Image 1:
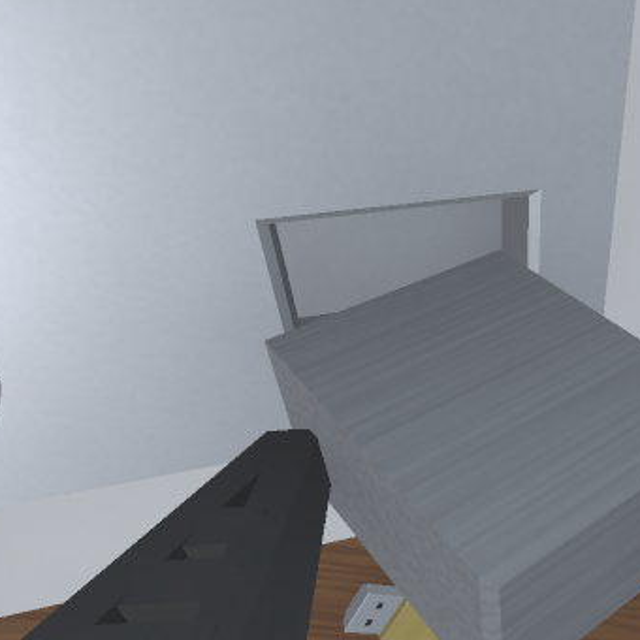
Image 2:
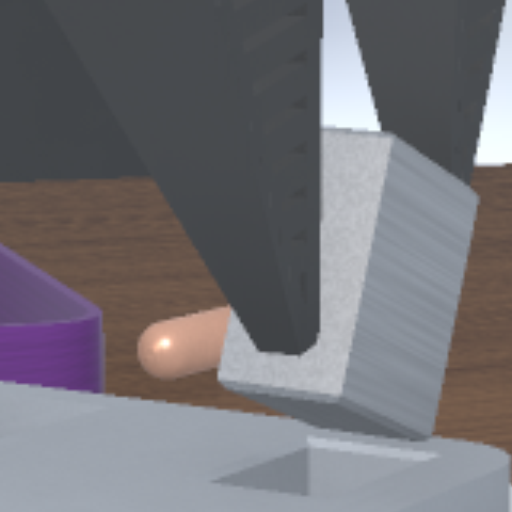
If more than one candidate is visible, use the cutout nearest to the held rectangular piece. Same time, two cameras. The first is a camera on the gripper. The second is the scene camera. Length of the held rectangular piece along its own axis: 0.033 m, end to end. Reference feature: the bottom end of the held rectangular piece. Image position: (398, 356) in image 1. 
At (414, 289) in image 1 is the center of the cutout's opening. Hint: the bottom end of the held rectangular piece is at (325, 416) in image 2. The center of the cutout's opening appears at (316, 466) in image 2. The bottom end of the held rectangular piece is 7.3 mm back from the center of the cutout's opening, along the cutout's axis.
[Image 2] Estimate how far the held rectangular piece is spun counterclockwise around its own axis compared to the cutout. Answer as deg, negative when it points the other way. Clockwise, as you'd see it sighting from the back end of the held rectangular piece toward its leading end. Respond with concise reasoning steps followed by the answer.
Across its leading end, its midline runs from (272, 408) to (379, 423)
Matched to the cutout, that would run from (272, 409) to (379, 423)
So it's rolled about 1° counterclockwise
Answer: 1

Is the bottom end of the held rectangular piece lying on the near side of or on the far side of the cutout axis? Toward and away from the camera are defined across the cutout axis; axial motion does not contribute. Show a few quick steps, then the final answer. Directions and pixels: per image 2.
Image 2: leading end at (325, 416), cutout at (316, 466)
Image 1: leading end at (398, 356), cutout at (414, 289)
Let g be the gap along the axis, d the offset away from image 2's camera, and s the offset to the right in image 2
s ≈ 1.1 mm
In image 2 it looks 6.1 mm out along the axis: 0.97 g + 0.22 d = 6.1
In image 1 it looks -3.9 mm across the axis (right is positive): 0.95 d + 0.31 s = -3.9
Solving: g = 7.3 mm, d = -4.5 mm
Answer: Near side

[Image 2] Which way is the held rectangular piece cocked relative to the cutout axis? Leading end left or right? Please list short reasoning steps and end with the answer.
Leading end at (325, 416)
30 mm back along its center line: (373, 178)
If it were straight, that would be at (326, 168)
The difference has a component of 48.5 px right
At about 8.37 px/mm, that's 48.5 / 8.37 = 5.8 mm
Its back end leans asin(5.8 / 30) = 11° that way, so its leading end points left
Answer: Left

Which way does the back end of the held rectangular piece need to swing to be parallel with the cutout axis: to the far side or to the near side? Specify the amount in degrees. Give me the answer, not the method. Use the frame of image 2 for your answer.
Near side, 19°

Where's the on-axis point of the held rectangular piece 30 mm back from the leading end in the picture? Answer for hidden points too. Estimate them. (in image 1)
(598, 535)

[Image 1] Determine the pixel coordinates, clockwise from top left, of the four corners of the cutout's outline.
(268, 228), (531, 199), (529, 337), (304, 374)

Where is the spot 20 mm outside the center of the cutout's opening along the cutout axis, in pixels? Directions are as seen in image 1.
(455, 403)

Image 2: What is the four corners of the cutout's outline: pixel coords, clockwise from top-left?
(196, 478), (309, 438), (431, 454), (324, 496)

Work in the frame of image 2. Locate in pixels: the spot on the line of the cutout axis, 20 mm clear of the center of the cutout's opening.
(316, 306)

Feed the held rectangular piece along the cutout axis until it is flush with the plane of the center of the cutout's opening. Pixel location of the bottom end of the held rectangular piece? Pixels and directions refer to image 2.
(325, 474)

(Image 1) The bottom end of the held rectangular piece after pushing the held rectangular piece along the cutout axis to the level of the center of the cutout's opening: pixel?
(388, 319)

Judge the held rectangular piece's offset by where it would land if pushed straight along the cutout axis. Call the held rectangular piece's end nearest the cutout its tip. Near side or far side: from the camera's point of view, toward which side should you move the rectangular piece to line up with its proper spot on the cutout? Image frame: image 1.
Near side

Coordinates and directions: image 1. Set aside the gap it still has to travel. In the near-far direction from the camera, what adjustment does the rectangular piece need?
Move it nearer the camera.

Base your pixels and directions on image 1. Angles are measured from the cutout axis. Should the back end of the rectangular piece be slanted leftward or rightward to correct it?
It should be slanted leftward.

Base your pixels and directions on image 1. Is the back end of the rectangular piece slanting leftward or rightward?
It slants rightward.
